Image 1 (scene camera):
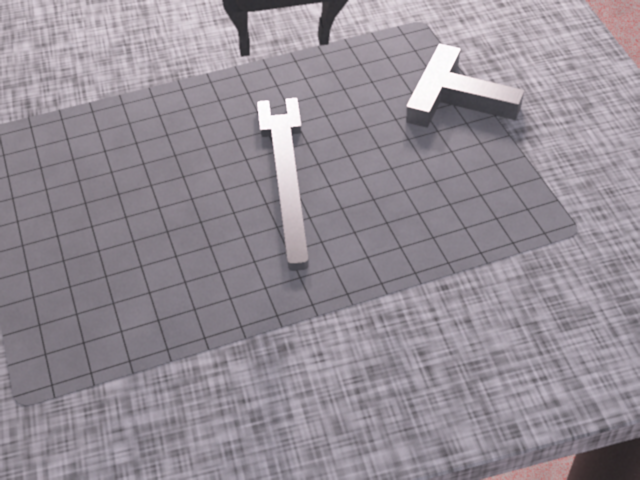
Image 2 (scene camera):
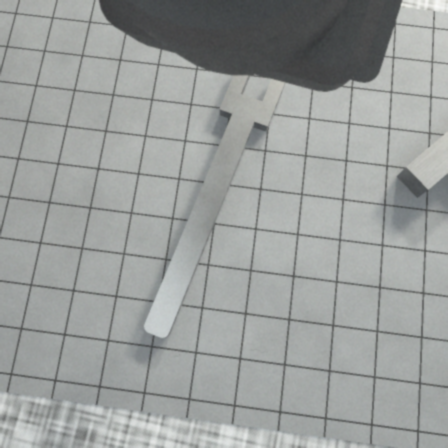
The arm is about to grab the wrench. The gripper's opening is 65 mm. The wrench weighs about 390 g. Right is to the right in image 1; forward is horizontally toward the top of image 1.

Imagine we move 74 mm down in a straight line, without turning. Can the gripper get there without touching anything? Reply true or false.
true
